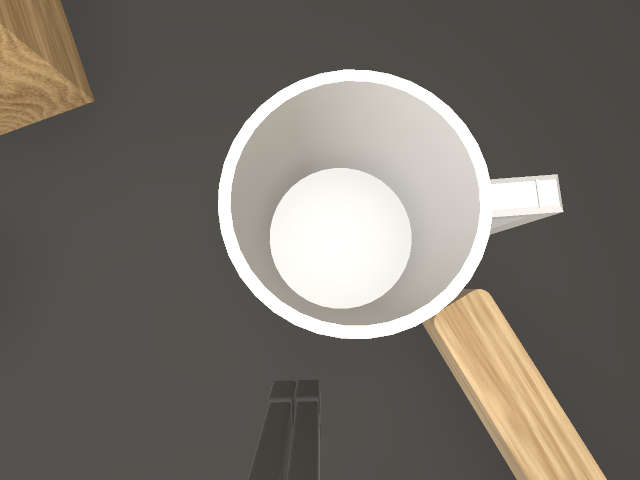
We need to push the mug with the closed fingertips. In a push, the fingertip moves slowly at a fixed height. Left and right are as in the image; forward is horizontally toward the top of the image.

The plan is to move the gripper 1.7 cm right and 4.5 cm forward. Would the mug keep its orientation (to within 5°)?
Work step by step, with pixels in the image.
The push goes from (296, 399) to (340, 284).
In the image, it goes mostly up.
The center of mass is at (359, 225).
The push's line passes through the center of mass.
Pushing up, through the center of mass, slides it with almost no turn.
Answer: Yes.

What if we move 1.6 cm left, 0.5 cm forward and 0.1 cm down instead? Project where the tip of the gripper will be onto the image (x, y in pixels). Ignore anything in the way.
(257, 384)

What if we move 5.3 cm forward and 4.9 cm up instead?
(287, 252)
